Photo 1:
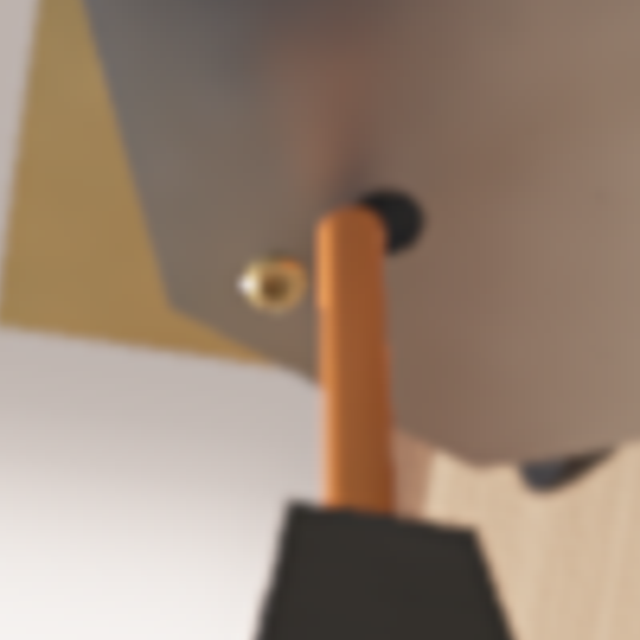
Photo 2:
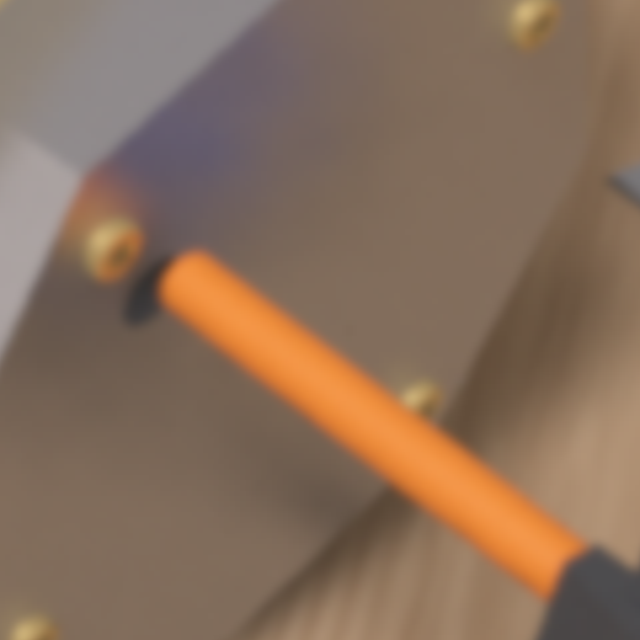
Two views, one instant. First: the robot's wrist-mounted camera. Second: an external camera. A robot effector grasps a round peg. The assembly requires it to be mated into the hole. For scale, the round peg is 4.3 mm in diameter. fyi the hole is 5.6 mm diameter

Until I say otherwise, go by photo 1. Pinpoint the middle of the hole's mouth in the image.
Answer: [386, 222]
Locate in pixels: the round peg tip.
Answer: [351, 230]
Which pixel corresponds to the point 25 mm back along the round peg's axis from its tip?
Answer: [359, 453]
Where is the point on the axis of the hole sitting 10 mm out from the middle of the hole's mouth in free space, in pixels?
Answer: [393, 296]
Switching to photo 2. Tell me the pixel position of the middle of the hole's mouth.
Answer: [152, 292]
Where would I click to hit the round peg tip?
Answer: [181, 276]
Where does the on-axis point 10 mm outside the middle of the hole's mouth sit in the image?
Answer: [262, 371]
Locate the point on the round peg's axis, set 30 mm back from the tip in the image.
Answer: [520, 537]
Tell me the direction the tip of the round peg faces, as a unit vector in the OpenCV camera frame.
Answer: [-0.61, -0.59, 0.53]
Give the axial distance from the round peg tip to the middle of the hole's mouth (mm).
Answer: 2.0 mm
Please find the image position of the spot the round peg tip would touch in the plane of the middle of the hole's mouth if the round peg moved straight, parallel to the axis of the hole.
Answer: [159, 261]
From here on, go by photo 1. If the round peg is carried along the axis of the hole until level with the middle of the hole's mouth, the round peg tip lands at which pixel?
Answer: [350, 216]
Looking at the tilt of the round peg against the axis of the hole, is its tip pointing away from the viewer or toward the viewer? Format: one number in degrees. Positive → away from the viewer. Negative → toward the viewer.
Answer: -2.8
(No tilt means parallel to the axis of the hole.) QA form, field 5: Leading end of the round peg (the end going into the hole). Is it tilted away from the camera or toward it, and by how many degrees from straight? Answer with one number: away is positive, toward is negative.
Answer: -2.8°
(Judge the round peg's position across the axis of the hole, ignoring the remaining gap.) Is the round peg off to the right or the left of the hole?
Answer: It's off to the left.
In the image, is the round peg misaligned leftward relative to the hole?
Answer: Yes
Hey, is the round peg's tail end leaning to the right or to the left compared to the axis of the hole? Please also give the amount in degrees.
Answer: Left, 0.8°
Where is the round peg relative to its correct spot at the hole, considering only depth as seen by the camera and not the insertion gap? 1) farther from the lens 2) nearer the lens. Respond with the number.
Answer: 2
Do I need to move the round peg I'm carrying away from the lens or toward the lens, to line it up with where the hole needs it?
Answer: I need to move it away from the lens.
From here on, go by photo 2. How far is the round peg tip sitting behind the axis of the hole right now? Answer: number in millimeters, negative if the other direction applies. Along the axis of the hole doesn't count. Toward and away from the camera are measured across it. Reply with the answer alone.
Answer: -1.8
